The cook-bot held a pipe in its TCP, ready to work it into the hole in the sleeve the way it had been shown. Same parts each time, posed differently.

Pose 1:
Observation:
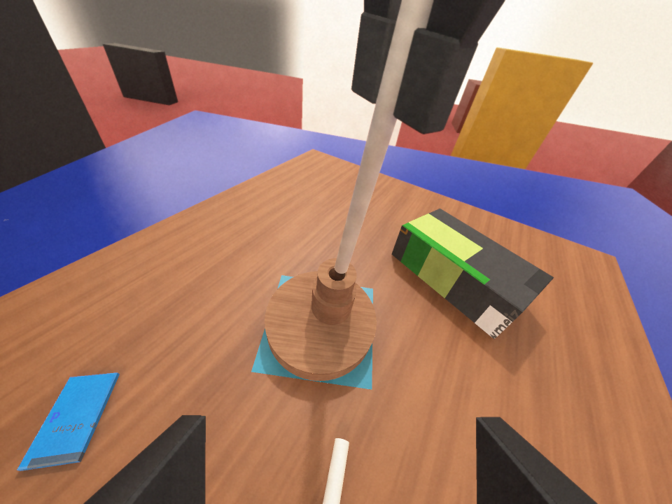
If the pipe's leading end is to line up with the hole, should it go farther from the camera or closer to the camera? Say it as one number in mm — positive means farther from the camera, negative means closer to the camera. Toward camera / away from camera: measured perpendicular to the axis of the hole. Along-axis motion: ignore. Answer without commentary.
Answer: 1.0

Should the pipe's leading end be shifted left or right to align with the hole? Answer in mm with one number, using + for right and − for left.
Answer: -1.3

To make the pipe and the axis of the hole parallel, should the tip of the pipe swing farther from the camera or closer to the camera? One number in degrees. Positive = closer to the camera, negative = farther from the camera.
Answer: 4
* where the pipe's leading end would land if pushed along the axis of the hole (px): (339, 275)
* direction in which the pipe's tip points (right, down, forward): [-0.15, 0.61, 0.78]

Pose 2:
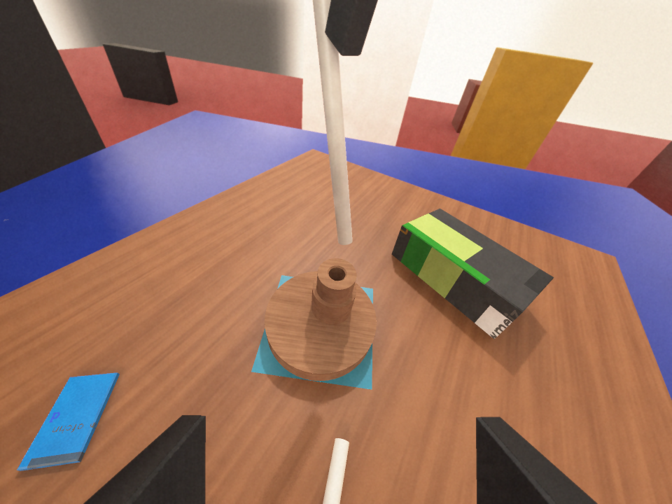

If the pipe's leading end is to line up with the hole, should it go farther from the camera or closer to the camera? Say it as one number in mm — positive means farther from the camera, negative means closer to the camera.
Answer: -1.8

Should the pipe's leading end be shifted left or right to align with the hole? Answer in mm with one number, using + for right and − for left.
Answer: -1.0

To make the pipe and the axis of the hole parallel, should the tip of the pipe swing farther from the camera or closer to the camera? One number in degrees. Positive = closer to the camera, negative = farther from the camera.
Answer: -16
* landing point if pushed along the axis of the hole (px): (339, 270)
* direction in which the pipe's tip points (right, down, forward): [0.10, 0.86, 0.50]

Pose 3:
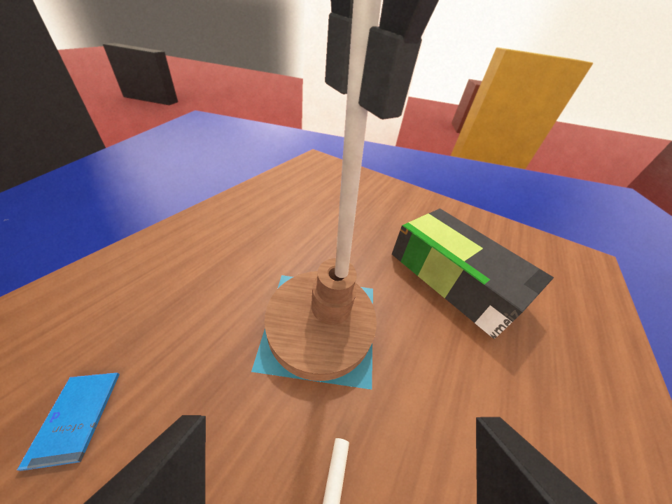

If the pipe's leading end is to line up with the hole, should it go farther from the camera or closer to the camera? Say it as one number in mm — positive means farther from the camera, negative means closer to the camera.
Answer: 2.5

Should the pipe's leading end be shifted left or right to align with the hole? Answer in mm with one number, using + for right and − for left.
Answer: -1.9

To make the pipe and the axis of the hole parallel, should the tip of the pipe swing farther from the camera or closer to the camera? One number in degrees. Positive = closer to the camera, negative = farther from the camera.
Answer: -4
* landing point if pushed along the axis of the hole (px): (340, 277)
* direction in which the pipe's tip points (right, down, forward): [-0.05, 0.73, 0.68]
